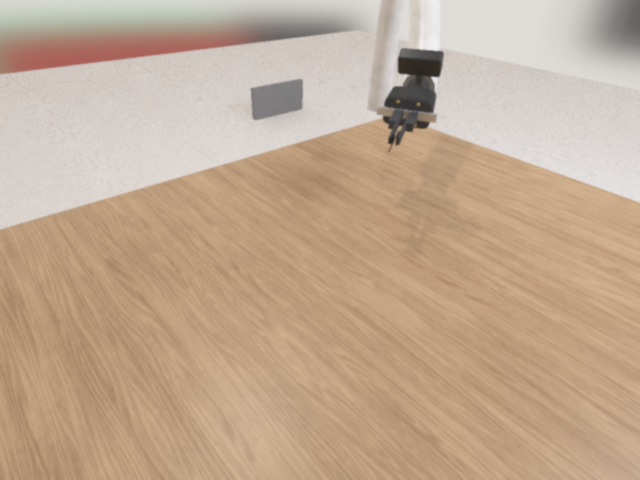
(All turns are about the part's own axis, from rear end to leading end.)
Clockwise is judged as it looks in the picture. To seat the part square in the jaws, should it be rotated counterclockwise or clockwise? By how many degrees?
Counterclockwise, 16.8 degrees

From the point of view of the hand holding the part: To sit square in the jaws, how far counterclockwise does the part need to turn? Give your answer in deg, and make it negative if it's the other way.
-16.8

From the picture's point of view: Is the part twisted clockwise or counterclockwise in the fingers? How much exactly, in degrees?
Clockwise, 16.8 degrees

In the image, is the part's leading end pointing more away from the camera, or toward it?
Toward

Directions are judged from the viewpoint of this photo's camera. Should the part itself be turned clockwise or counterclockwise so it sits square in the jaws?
Counterclockwise
